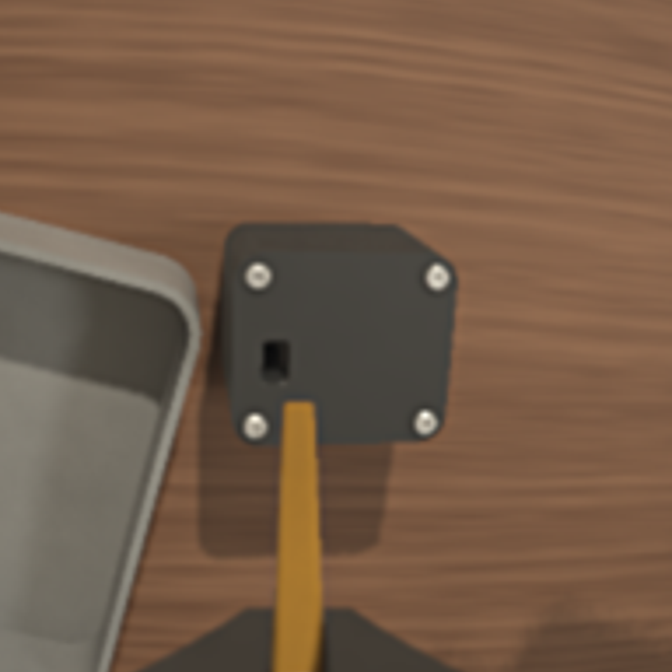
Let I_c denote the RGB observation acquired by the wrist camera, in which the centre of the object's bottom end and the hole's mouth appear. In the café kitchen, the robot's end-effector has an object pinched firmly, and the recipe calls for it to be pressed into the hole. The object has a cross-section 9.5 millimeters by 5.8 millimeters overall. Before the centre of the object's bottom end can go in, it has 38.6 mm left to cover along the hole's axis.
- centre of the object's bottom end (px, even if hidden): [298, 424]
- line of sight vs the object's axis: 22°
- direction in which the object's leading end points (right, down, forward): [0.00, -0.34, 0.94]
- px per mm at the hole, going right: 4.3
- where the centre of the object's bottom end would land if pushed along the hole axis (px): [276, 361]
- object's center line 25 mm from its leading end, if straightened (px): [318, 481]
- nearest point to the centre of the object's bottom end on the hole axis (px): [297, 425]
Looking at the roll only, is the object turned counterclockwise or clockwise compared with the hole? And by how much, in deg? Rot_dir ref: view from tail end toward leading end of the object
2° counterclockwise
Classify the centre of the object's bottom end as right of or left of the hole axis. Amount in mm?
0.2 mm right
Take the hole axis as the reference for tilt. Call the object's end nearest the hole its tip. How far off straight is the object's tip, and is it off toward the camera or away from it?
3°, away from the camera
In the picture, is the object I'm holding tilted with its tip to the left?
No
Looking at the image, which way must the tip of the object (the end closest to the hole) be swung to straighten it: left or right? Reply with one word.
left
